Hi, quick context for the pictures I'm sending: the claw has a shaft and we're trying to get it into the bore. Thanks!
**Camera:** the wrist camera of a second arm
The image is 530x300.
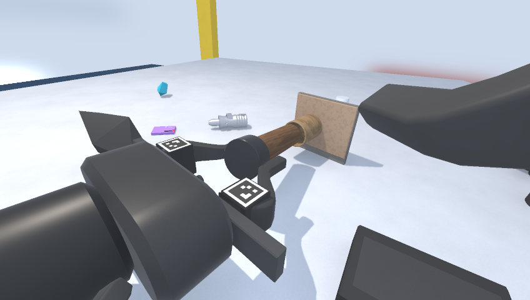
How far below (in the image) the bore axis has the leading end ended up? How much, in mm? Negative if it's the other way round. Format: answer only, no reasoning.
-1.4
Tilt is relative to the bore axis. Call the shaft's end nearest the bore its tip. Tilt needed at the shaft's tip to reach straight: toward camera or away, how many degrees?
Toward, 15°
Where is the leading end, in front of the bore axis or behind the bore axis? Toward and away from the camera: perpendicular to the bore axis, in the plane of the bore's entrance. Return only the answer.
In front
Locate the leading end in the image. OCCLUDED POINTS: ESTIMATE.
[291, 134]
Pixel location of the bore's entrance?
[294, 134]
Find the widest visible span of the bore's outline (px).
25 px
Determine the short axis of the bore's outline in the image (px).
19 px
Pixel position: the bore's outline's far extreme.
[285, 138]
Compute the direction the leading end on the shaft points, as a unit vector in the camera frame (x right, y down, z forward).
[0.47, -0.25, 0.84]
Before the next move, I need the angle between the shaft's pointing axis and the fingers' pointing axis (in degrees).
15 degrees
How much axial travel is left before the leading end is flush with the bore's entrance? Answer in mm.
9.9 mm
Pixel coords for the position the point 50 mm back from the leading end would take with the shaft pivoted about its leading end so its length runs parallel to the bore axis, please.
[256, 150]
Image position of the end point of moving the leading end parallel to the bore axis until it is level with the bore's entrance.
[296, 131]
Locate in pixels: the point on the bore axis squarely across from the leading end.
[288, 137]
